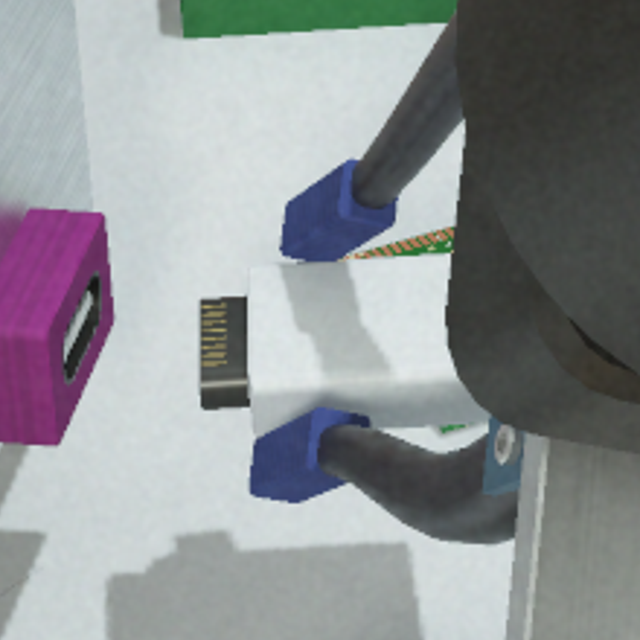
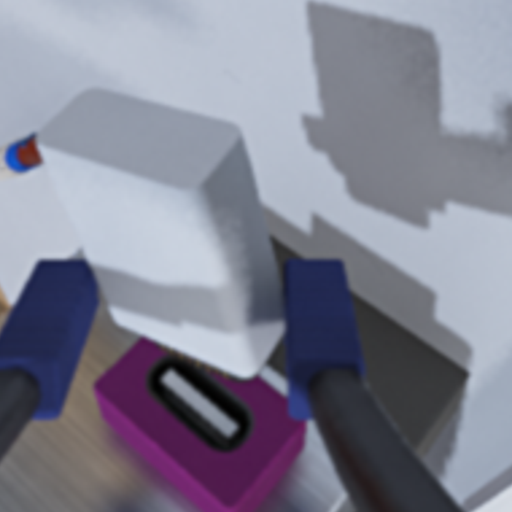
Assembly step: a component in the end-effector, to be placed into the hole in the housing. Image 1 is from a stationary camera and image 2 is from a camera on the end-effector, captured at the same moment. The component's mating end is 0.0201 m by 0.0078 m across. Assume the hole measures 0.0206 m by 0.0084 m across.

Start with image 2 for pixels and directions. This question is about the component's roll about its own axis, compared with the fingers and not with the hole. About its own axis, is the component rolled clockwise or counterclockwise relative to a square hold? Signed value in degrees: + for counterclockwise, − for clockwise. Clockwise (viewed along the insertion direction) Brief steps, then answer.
Across its tip, its midline runs from [196, 366] to [222, 327]
Square in the fingers, that would run from [208, 367] to [210, 326]
So it's rolled about 30° clockwise
=> -30
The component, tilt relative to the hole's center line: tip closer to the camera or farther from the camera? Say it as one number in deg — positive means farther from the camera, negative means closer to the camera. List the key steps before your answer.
If it were straight, the component would be seen about 28° from end-on
It's seen about 37° from end-on
Its tail end leans 37 - 28 = 9° farther from the camera, so its tip points closer to the camera
=> -9
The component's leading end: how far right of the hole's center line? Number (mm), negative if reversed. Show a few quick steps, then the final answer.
Tip at [209, 346], hole at [198, 400]
Gap along the axis ≈ 18.3 mm
Pushed straight in, it lands at [214, 397]
Its miss has a component of 15.5 px right
Scale that way ≈ 5.72 px/mm
Offset = 15.5 / 5.72 = 2.7 mm
=> 2.7
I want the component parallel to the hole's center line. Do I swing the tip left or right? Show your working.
Tip at [209, 346]
30 mm back along its center line: [165, 219]
If it were straight, that would be at [200, 237]
The difference has a component of 33.2 px left
At about 7.36 px/mm, that's 33.2 / 7.36 = 4.5 mm
Its tail end leans asin(4.5 / 30) = 9° that way, so its tip points right
=> Left
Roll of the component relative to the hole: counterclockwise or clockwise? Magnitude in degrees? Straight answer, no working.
Counterclockwise, 10 degrees
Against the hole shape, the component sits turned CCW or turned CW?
CCW
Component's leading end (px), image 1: [200, 353]
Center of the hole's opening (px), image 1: [82, 327]
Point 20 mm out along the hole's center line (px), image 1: [213, 336]
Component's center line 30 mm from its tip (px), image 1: [400, 341]
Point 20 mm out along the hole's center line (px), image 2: [192, 344]
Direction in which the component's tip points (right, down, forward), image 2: [0.17, 0.77, 0.62]
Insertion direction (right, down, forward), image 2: [0.00, 0.70, 0.72]
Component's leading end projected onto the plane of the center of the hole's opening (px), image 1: [80, 345]
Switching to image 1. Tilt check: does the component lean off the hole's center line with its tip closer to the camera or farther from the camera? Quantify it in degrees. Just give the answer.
Closer, 9 degrees
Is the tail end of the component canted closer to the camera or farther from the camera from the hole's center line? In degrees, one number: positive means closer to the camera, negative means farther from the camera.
-9
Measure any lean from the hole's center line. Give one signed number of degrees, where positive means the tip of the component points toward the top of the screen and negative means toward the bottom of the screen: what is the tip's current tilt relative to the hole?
-8
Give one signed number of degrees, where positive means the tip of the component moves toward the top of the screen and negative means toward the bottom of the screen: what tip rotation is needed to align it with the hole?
8
